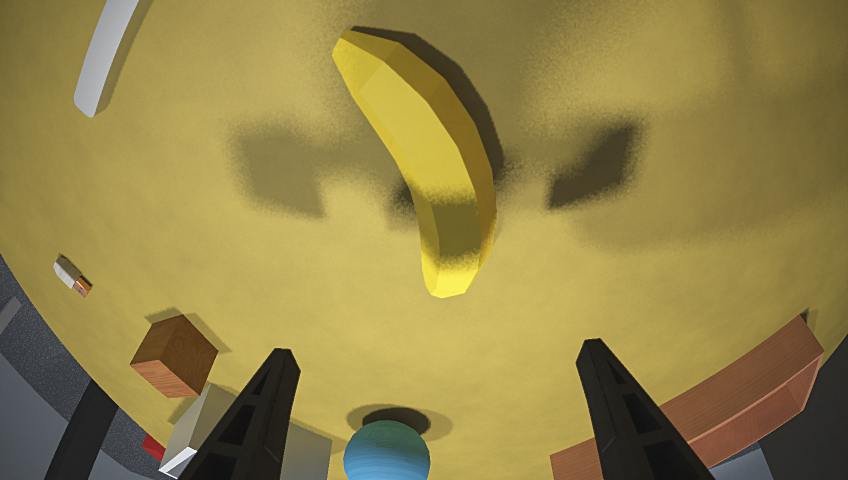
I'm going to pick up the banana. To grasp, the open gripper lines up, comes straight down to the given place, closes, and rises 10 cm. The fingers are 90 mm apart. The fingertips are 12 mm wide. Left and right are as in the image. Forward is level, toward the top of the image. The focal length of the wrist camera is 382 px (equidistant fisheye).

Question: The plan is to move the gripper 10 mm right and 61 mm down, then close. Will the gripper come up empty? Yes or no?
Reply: No

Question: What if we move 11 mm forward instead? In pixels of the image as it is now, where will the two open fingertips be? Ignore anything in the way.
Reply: (286, 339) and (588, 329)

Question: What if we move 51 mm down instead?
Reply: (325, 260) and (544, 253)

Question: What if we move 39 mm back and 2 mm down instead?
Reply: (321, 412) and (549, 406)

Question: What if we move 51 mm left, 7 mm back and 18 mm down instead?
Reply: (195, 323) and (419, 328)

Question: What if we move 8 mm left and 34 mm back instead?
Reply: (299, 409) and (534, 407)

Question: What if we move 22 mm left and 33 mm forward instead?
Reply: (198, 280) and (533, 274)
